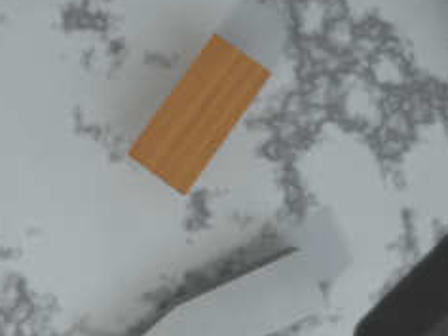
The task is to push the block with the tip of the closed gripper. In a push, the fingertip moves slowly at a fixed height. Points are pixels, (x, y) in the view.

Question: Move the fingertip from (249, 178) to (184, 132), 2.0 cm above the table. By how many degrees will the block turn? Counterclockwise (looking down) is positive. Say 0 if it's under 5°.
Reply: -36
